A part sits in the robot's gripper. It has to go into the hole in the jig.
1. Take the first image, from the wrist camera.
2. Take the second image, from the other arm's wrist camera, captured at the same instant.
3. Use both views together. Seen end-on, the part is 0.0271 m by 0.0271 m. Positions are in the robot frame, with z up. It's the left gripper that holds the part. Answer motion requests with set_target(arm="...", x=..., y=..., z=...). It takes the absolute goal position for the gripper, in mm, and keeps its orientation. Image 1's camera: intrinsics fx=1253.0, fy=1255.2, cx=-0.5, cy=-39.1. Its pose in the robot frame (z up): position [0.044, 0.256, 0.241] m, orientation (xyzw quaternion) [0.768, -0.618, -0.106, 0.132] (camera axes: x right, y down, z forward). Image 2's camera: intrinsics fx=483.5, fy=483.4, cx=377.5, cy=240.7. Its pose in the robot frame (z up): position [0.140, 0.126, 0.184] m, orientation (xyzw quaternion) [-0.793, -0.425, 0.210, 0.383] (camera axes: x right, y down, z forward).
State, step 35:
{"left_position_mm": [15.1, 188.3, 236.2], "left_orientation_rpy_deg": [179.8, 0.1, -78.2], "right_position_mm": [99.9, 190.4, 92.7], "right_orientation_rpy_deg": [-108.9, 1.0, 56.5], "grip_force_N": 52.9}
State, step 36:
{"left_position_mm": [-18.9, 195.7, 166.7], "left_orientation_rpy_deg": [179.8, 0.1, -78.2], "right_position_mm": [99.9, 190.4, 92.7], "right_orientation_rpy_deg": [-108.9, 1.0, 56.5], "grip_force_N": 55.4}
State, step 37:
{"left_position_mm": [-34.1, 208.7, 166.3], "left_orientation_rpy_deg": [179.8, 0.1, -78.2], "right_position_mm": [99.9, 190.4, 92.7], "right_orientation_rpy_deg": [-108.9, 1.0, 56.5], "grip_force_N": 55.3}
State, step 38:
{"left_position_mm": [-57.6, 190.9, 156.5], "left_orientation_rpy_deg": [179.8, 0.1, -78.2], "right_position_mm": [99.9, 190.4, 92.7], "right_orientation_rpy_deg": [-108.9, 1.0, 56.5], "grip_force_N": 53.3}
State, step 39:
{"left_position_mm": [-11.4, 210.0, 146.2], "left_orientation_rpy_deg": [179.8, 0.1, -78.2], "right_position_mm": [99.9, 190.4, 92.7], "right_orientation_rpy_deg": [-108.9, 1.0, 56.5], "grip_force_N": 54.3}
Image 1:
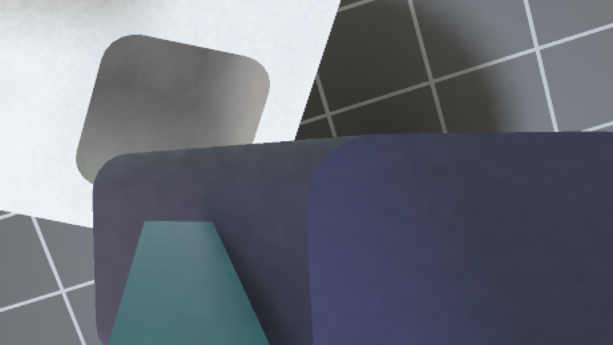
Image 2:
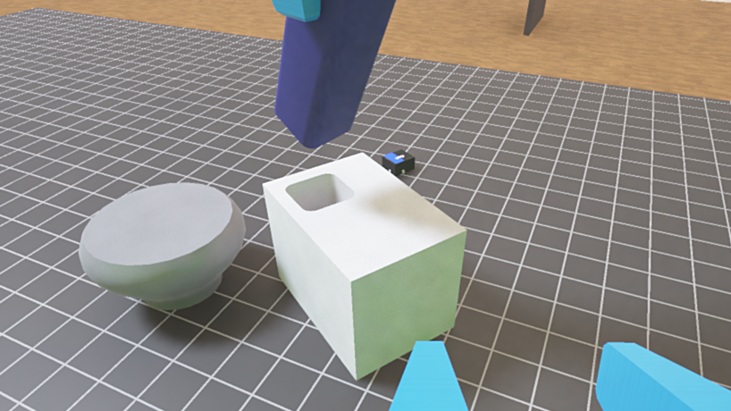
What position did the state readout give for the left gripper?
[-11.4, 210.0, 146.2]
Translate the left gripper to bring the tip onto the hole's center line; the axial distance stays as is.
set_target(arm="left", x=-9.9, y=208.7, z=146.2)
